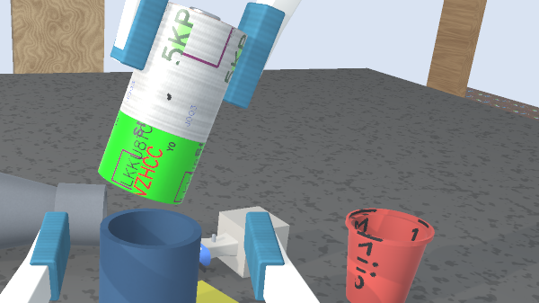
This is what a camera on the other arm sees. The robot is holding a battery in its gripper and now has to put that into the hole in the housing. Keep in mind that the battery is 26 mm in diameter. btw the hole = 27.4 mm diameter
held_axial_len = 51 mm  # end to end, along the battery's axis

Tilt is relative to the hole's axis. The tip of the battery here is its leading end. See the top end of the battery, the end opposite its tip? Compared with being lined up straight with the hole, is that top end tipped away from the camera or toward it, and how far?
Away from the camera, 8 degrees.

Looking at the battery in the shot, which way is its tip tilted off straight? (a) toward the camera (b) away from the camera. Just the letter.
a

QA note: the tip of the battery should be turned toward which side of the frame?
Right

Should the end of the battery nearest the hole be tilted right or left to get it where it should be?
right

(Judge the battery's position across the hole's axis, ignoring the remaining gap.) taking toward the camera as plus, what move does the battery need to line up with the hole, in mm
-13.2 mm

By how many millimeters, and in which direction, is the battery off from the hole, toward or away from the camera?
13.2 mm toward the camera

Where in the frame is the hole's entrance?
(150, 227)

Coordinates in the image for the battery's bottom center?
(140, 186)

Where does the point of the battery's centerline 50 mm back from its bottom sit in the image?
(203, 17)

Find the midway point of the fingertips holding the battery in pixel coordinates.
(179, 83)

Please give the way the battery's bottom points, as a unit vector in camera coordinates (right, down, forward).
[-0.35, 0.90, 0.24]

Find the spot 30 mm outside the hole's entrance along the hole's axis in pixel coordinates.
(155, 135)

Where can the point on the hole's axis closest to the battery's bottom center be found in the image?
(153, 172)

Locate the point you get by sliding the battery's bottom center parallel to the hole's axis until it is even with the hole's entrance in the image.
(137, 244)

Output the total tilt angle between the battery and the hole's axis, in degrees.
20°
